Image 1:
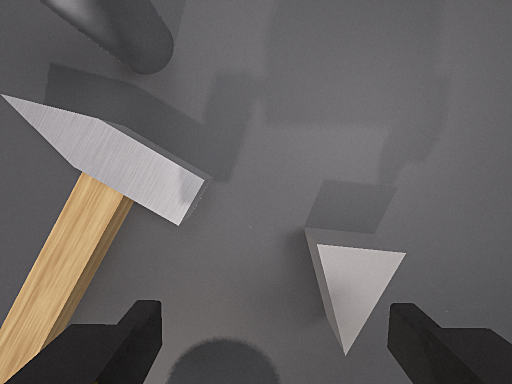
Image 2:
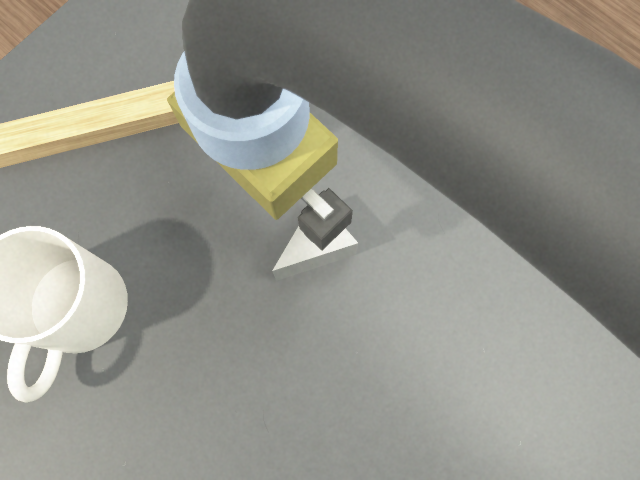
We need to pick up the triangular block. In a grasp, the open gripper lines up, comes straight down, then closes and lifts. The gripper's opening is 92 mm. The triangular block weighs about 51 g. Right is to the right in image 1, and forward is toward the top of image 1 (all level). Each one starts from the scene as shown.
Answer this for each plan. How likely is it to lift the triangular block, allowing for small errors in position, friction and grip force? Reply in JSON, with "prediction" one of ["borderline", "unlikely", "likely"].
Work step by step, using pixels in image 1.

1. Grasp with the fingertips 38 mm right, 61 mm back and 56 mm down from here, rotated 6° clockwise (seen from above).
Open fingertips: (256, 354) and (397, 369)
Their height above the table: 17 mm
Way in: clear.
Between the pads: nothing. They close 11 mm to the side of it.
Answer: {"prediction": "unlikely"}

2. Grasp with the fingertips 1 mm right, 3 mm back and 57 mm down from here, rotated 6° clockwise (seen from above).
Open fingertips: (195, 266) and (342, 283)
Their height above the table: 15 mm
Way in: a finger hits the triangular block at (355, 317).
Answer: {"prediction": "unlikely"}
